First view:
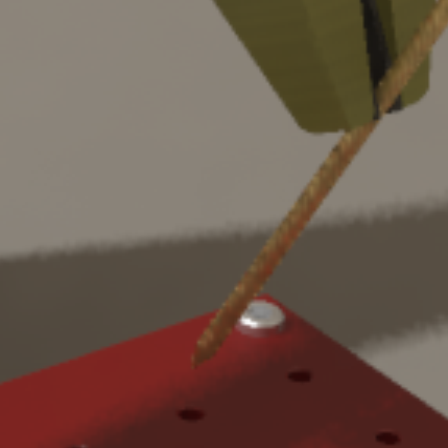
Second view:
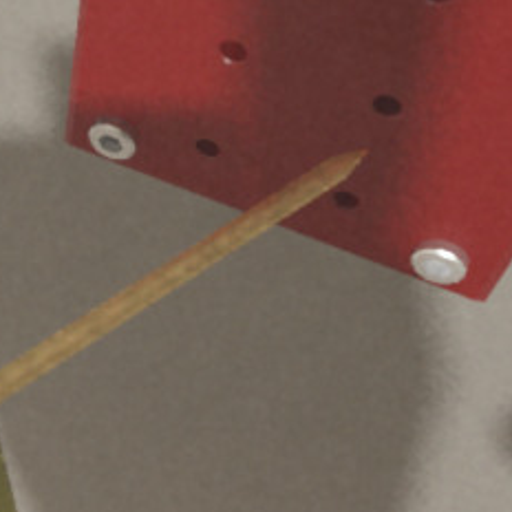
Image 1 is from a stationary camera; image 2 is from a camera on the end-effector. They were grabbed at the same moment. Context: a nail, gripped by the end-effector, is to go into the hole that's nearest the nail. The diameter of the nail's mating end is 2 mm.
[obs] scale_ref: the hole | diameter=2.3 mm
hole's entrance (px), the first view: (190, 413)
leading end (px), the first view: (192, 367)
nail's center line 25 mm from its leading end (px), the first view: (300, 213)
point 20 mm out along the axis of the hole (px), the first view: (204, 226)
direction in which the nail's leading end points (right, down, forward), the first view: [-0.39, 0.56, 0.73]
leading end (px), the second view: (366, 149)
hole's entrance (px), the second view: (386, 107)
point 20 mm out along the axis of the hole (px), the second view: (309, 296)
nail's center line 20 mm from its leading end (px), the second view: (168, 277)
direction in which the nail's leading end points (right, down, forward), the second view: [0.83, -0.50, 0.26]
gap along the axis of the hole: 5.2 mm
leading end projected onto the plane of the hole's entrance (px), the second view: (385, 103)
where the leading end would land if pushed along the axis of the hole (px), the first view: (189, 415)

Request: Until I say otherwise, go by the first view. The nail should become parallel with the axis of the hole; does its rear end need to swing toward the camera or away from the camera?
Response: away

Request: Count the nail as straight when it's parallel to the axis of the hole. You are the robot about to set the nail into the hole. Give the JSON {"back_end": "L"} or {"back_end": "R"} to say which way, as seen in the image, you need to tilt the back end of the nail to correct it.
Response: {"back_end": "L"}

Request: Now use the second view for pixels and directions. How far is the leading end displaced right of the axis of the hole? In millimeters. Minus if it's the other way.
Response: -0.2
